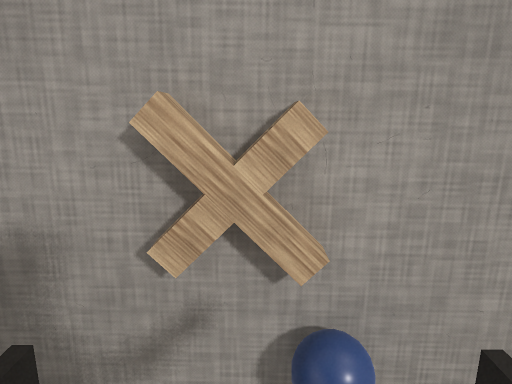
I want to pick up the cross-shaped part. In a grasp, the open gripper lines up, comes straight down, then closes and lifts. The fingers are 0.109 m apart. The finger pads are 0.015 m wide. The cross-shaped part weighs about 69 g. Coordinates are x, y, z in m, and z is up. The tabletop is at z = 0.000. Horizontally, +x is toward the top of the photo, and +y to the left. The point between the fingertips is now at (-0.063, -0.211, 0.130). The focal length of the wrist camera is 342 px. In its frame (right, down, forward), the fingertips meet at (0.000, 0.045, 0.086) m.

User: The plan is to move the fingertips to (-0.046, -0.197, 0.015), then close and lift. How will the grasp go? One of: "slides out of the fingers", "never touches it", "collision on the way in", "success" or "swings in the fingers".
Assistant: success

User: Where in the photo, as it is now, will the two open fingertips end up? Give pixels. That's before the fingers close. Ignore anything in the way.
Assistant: (136, 194) and (328, 195)
